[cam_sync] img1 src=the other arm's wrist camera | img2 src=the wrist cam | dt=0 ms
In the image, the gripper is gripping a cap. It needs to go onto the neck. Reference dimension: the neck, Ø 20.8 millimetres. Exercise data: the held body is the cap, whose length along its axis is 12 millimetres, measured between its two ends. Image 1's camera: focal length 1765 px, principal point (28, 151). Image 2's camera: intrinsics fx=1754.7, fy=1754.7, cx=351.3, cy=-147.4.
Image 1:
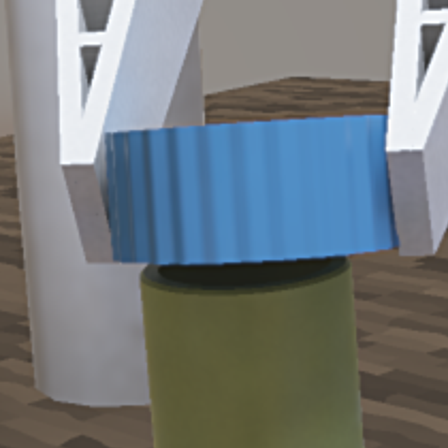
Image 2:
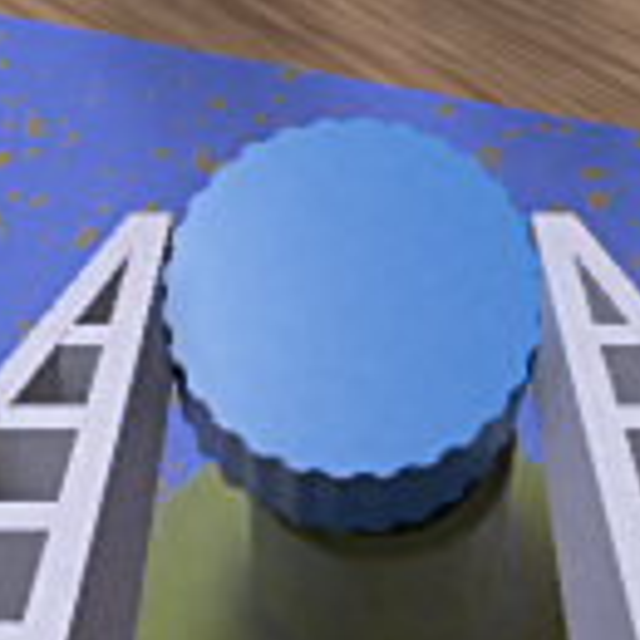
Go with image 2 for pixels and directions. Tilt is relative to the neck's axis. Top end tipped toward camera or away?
toward

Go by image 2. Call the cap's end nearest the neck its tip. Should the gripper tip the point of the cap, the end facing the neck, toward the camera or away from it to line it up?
Toward the camera

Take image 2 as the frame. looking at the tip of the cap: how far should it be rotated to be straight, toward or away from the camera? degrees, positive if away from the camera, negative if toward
-10°

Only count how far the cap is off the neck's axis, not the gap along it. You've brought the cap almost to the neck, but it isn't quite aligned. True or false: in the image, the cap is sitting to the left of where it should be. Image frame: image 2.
True

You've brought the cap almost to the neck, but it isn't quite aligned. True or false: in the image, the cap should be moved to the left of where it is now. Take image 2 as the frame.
False

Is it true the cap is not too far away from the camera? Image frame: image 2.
No

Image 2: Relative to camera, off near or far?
Far

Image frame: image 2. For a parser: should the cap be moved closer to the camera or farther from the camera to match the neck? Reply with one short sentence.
It should be moved closer to the camera.
